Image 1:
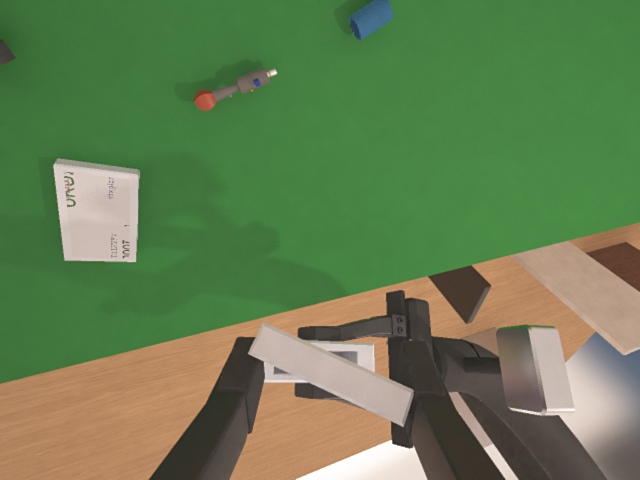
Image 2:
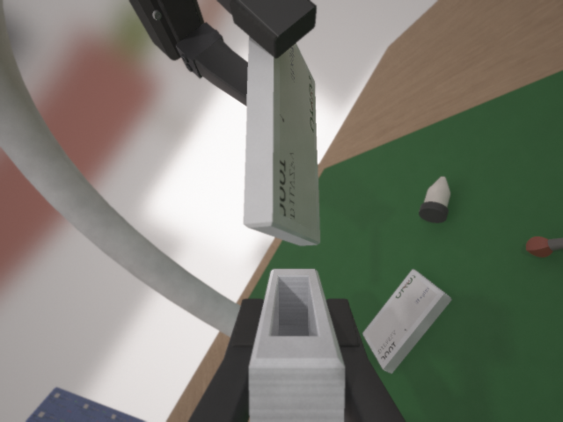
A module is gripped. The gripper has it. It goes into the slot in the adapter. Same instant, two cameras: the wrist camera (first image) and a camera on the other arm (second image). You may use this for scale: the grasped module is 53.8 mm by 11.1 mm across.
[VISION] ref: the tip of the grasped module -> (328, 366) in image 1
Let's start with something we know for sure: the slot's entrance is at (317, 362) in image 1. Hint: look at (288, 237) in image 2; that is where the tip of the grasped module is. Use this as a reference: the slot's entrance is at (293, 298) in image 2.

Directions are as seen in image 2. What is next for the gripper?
Tilt the module's rear end 20° towards the camera, pivoting on its tip. Twist it 22° counterclockwise, as seen from its rear end. Shift the module 2 mm right and 2 mm towards the camera. Then push it straight in.
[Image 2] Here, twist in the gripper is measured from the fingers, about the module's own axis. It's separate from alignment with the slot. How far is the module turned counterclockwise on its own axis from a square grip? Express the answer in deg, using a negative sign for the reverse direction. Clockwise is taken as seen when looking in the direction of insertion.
-22
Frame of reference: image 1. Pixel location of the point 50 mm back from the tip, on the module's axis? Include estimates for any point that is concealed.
(329, 368)
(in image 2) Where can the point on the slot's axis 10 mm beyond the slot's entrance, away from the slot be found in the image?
(293, 275)
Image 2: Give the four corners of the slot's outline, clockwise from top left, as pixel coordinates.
(278, 275), (308, 275), (318, 335), (270, 335)
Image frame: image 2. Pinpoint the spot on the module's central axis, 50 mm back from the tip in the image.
(288, 128)
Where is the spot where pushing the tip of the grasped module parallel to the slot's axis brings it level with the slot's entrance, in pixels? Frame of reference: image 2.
(288, 296)
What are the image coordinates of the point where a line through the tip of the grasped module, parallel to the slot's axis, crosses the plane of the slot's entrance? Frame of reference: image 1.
(315, 365)
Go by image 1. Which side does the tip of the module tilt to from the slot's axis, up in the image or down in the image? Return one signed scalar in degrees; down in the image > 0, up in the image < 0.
-1
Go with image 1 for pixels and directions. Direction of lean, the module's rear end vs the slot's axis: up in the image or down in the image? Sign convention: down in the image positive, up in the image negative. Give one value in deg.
1
